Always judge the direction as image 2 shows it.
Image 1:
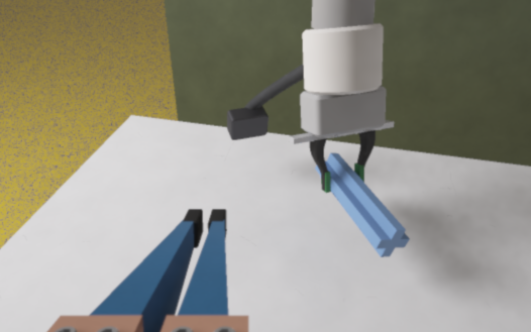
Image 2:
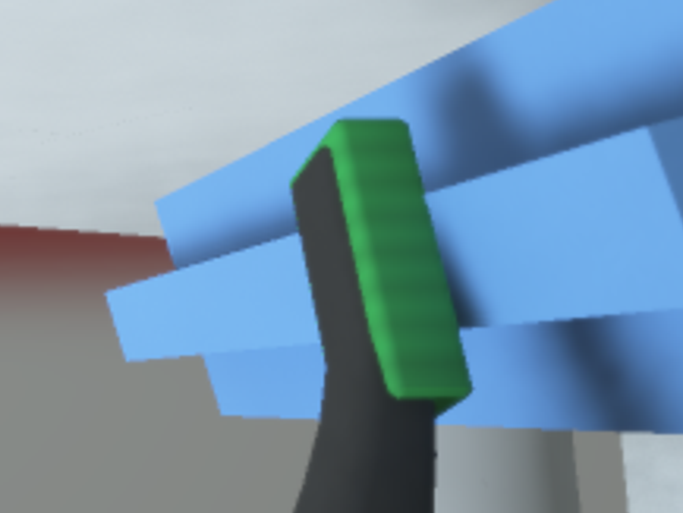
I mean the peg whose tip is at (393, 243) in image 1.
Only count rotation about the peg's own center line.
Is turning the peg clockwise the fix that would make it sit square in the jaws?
Yes

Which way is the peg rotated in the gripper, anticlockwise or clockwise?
Anticlockwise
